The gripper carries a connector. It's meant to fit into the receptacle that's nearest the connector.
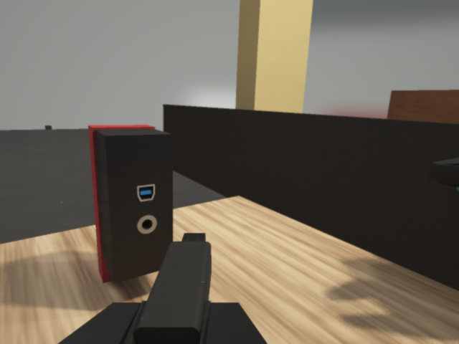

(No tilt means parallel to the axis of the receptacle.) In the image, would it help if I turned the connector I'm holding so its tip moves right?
No
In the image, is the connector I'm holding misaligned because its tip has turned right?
Yes
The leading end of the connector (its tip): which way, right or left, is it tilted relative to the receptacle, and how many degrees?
Right, 33°
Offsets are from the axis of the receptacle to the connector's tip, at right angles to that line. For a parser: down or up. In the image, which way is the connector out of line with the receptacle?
up
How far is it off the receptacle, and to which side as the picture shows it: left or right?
4.2 mm to the left
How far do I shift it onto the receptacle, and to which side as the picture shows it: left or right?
4.2 mm to the right
